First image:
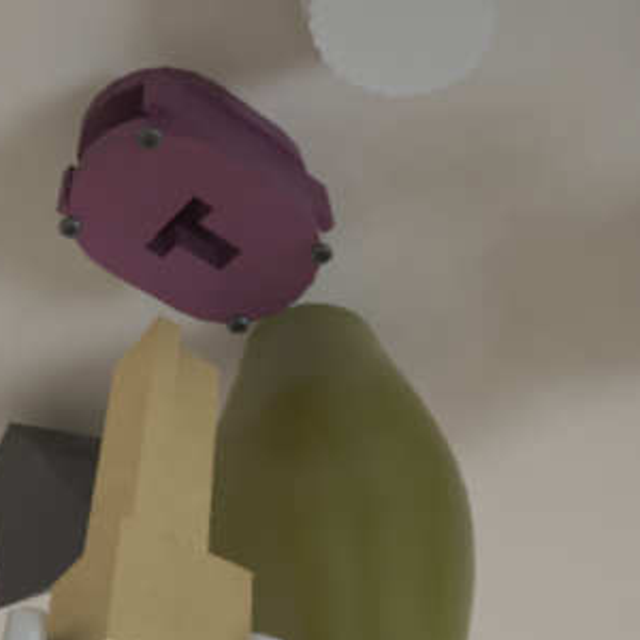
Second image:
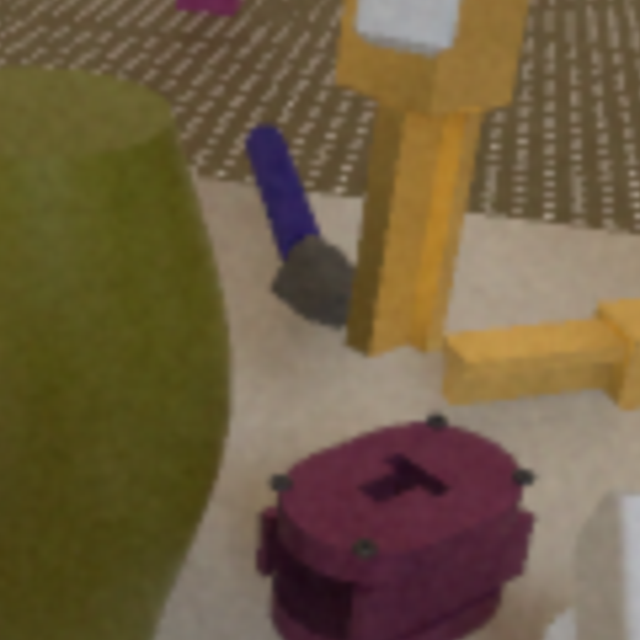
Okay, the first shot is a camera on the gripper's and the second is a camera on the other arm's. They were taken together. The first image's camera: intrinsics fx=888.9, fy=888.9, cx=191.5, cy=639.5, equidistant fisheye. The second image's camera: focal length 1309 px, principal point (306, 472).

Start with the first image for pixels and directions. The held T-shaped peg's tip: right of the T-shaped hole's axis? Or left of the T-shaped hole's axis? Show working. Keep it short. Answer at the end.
Tip at (173, 360), T-shaped hole at (200, 241)
Gap along the axis ≈ 28.1 mm
Pushed straight in, it lands at (173, 267)
Its miss has a component of 27.3 px left
Scale that way ≈ 4.98 px/mm
Offset = 27.3 / 4.98 = 5.5 mm
Final answer: left
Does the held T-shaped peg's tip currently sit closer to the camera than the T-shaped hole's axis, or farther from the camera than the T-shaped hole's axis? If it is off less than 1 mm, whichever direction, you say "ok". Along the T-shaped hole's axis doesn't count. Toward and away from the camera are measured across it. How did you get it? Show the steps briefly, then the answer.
The first image: tip at (173, 360), T-shaped hole at (200, 241)
The second image: tip at (384, 342), T-shaped hole at (397, 482)
Let g be the gap along the axis, d the offset away from the first image's camera, and s the offset to the right in the first image
s ≈ -5.5 mm
In the first image it looks 21.7 mm out along the axis: 0.59 g + 0.81 d + 0.02 s = 21.7
In the second image it looks 26.6 mm out along the axis: 0.83 g + 0.04 d - 0.56 s = 26.6
Solving: g = 28.0 mm, d = 6.5 mm
Final answer: farther
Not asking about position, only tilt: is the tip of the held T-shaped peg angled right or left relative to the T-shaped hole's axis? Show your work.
Tip at (173, 360)
50 mm back along its center line: (148, 588)
If it were straight, that would be at (174, 593)
The difference has a component of 25.2 px left
At about 6.68 px/mm, that's 25.2 / 6.68 = 3.8 mm
Its back end leans asin(3.8 / 50) = 4° that way, so its tip points right
Final answer: right
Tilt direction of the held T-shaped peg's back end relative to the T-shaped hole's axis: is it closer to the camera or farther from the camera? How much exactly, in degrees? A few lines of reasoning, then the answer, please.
If it were straight, the held T-shaped peg would be seen about 44° from end-on
It's seen about 43° from end-on
Its back end leans 44 - 43 = 1° closer to the camera, so its tip points farther from the camera
Final answer: 1 deg closer
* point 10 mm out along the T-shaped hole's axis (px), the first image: (201, 271)
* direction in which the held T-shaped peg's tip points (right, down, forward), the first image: [0.06, -0.87, 0.49]
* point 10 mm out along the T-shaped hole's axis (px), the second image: (402, 441)
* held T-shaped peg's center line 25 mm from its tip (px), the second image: (403, 218)
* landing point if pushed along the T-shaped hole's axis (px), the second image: (369, 462)
